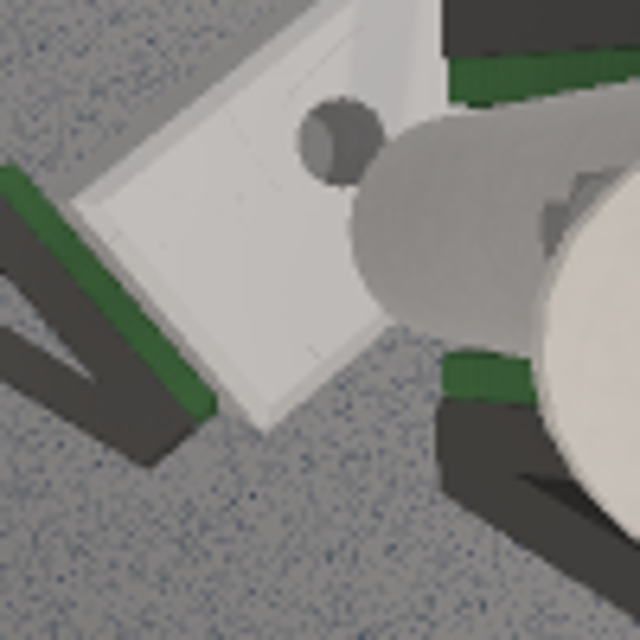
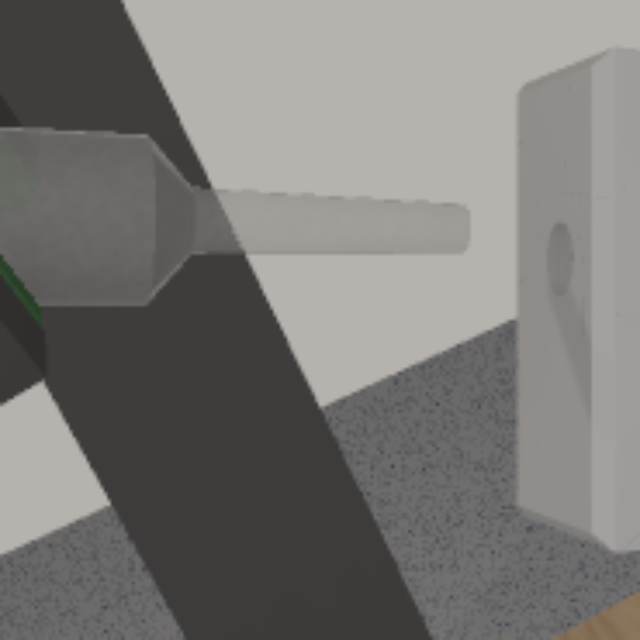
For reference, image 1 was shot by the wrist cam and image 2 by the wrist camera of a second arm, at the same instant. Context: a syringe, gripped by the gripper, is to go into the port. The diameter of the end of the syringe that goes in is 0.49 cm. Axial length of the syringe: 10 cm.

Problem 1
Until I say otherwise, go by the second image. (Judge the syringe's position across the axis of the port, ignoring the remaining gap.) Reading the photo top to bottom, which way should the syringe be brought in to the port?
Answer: Toward the bottom

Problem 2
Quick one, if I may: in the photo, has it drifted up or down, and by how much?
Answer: Up, 2.3 mm

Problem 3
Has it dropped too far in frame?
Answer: No

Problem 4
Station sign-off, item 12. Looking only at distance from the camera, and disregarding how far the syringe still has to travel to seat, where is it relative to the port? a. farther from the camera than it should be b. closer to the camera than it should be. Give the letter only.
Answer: a

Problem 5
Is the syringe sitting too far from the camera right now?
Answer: Yes

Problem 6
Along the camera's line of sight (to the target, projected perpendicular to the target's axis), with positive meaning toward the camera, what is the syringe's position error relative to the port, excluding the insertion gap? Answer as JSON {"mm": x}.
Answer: {"mm": -5.2}
